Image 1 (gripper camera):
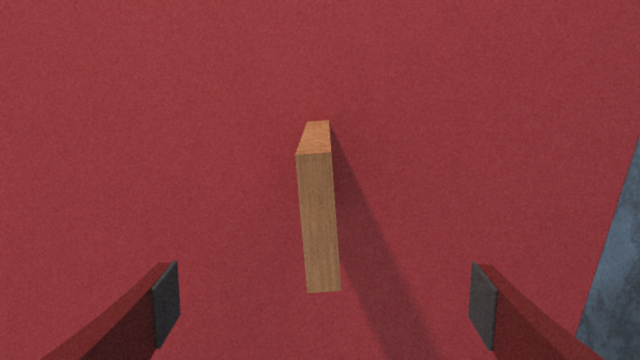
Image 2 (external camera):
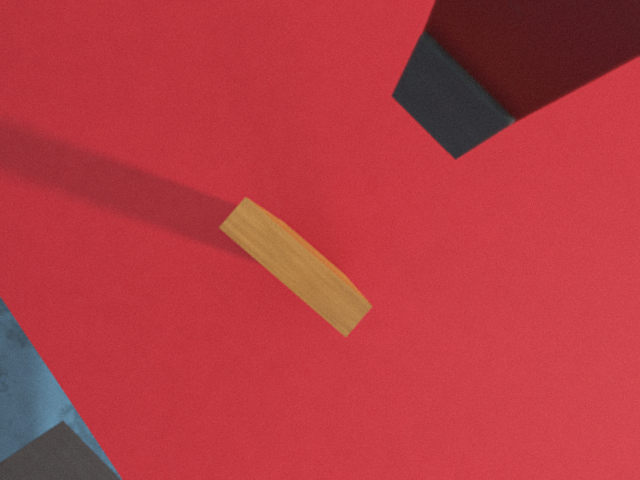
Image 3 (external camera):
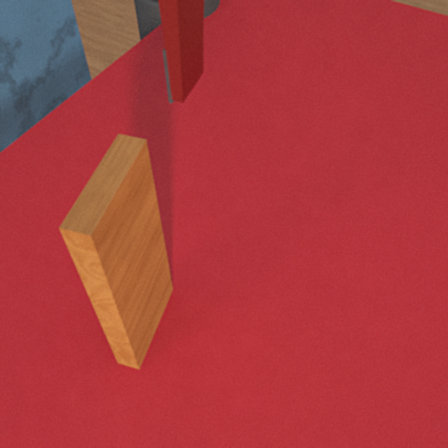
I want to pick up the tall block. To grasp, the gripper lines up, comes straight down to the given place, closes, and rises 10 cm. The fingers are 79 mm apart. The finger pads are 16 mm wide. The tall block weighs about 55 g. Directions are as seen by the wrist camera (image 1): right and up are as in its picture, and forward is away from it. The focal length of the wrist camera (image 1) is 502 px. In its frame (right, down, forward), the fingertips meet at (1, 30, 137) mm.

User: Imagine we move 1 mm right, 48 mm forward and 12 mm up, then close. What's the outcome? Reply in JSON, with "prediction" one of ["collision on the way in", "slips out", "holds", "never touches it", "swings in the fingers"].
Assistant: {"prediction": "never touches it"}
